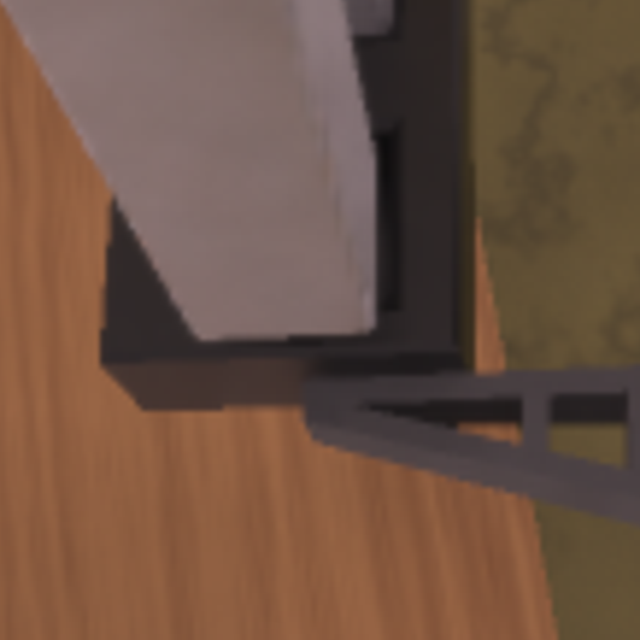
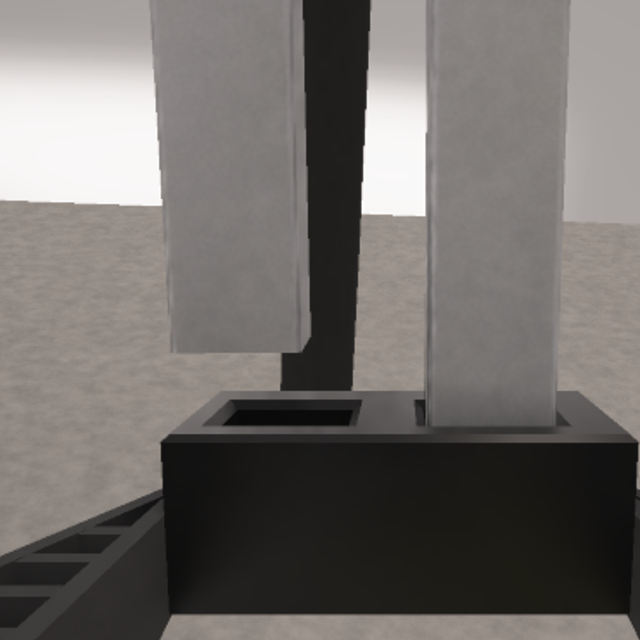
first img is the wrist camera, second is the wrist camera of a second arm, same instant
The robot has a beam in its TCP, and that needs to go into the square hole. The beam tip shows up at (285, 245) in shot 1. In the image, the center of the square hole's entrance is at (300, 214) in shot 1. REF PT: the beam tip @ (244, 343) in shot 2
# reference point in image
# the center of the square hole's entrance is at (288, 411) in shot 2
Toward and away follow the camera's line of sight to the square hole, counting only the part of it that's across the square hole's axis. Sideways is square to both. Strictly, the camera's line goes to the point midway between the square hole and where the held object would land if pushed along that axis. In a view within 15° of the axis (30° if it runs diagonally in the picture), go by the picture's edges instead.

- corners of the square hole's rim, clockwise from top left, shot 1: (216, 133), (389, 127), (387, 298), (207, 305)
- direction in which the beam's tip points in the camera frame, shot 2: [0.00, 0.97, 0.23]
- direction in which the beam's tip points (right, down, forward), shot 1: [-0.03, 0.45, 0.89]
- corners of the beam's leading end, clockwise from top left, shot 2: (168, 353), (195, 335), (311, 334), (300, 352)
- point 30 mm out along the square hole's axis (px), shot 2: (283, 225)
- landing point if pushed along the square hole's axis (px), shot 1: (299, 272)
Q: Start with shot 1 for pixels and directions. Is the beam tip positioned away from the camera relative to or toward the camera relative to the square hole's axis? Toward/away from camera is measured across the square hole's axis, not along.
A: toward
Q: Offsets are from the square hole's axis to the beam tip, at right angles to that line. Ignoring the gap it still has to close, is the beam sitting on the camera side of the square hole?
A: Yes
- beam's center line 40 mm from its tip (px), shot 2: (234, 82)
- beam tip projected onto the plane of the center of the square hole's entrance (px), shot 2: (246, 411)
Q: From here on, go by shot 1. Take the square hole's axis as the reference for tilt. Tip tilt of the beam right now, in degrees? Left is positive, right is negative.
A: +2°
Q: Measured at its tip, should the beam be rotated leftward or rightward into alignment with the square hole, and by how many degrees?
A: Rightward, 2°
